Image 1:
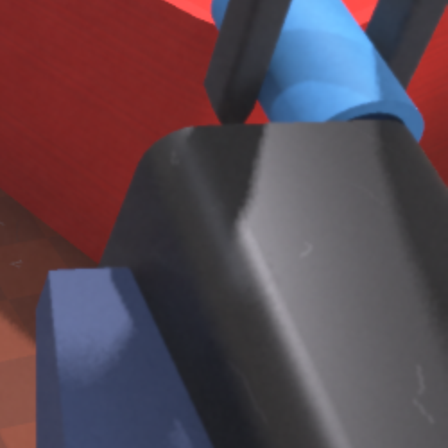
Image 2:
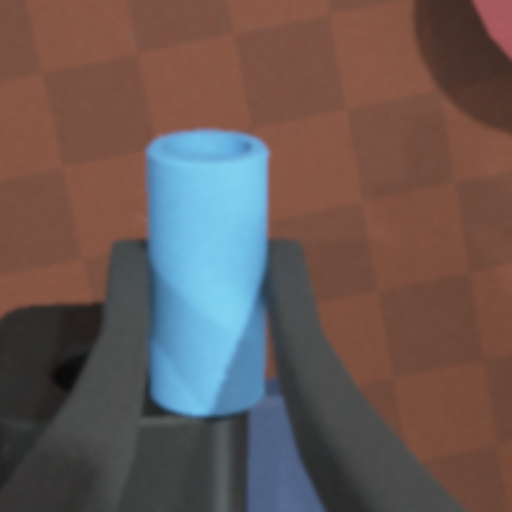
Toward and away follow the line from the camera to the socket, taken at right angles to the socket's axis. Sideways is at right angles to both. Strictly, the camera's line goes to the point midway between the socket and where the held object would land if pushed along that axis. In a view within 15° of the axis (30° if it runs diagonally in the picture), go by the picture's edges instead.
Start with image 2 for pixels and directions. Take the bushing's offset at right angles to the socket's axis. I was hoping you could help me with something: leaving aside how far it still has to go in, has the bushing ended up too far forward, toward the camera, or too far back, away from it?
forward
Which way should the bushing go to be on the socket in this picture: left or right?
left
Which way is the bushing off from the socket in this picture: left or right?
right
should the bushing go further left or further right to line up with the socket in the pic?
further left
